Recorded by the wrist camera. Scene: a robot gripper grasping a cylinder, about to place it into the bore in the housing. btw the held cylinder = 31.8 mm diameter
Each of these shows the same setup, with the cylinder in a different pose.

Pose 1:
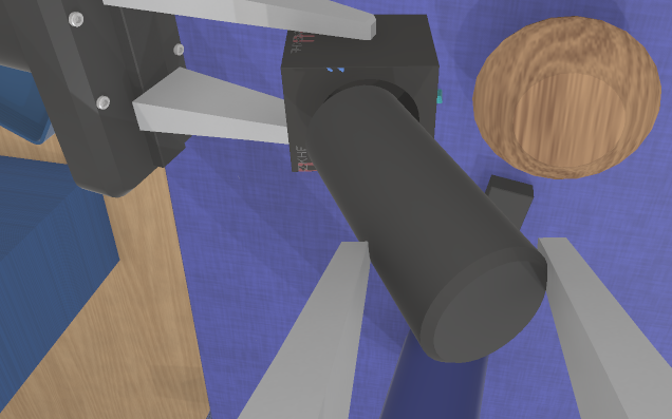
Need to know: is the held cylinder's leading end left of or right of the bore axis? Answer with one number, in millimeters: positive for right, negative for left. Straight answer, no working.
-4.9
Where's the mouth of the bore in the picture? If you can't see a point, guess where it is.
(369, 121)
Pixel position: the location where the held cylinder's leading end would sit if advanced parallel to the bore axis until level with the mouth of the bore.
(353, 115)

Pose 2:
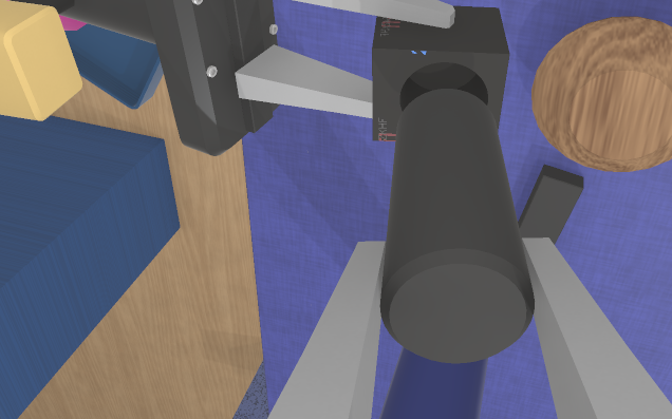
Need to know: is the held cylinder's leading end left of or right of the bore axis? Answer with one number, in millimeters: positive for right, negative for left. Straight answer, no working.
0.3
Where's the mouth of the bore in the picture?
(444, 100)
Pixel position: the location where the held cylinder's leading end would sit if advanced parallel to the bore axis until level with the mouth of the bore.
(444, 86)

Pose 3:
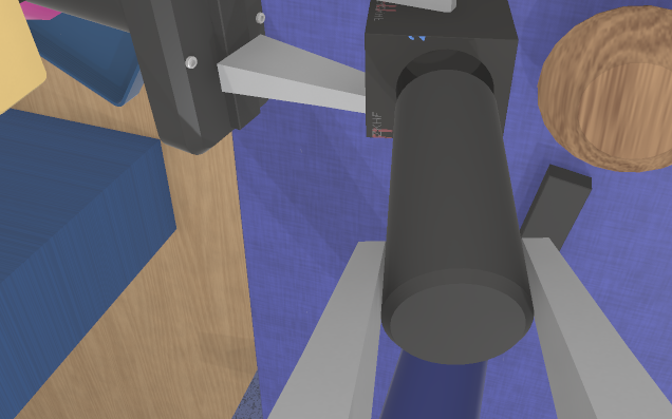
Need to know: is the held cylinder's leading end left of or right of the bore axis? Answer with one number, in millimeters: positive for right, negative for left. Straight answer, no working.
0.0
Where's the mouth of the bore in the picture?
(444, 92)
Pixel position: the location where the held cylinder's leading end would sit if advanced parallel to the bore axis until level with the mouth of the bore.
(445, 92)

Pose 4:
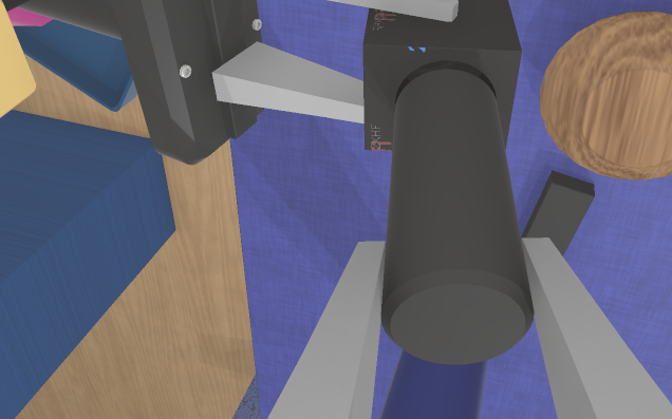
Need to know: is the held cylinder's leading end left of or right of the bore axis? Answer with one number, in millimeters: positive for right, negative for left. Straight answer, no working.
0.0
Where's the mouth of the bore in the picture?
(445, 104)
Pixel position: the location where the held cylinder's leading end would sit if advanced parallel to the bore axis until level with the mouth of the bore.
(445, 104)

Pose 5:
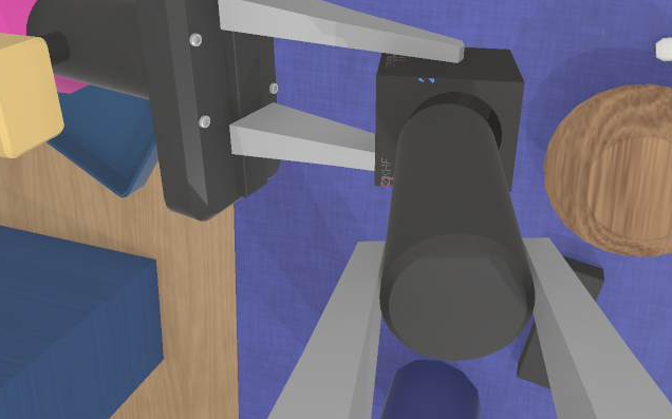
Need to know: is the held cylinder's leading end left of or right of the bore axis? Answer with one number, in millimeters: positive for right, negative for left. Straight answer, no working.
-2.6
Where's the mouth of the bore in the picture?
(453, 136)
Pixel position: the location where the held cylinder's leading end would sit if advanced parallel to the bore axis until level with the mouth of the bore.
(446, 140)

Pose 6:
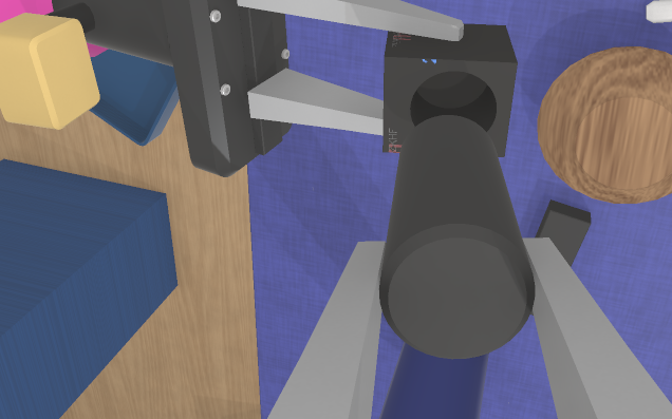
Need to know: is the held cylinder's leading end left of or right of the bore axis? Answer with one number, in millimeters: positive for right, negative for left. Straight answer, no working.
-3.1
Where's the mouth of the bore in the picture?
(453, 110)
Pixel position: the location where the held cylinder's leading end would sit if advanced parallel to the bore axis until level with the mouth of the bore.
(445, 114)

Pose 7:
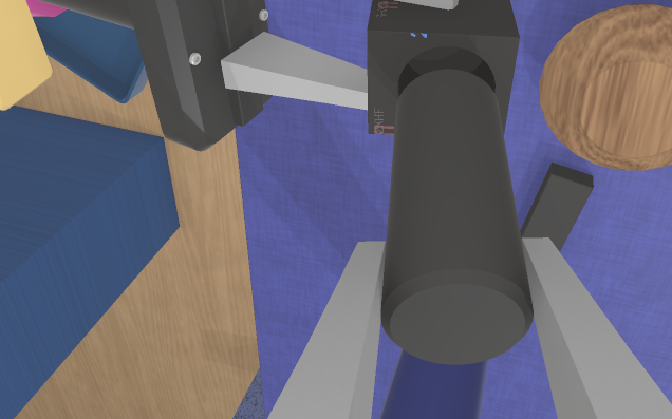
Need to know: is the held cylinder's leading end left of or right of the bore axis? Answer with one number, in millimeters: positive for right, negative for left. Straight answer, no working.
-0.1
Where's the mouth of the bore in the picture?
(446, 89)
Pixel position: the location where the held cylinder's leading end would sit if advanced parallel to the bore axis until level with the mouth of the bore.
(446, 88)
